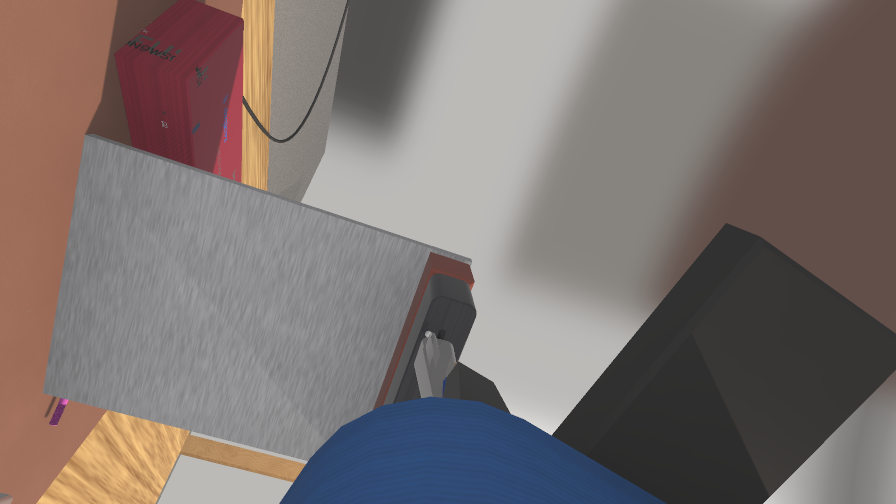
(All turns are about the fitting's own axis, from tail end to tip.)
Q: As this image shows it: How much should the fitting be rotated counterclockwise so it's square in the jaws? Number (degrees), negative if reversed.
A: -14
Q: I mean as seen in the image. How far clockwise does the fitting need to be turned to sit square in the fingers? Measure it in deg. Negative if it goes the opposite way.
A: 14
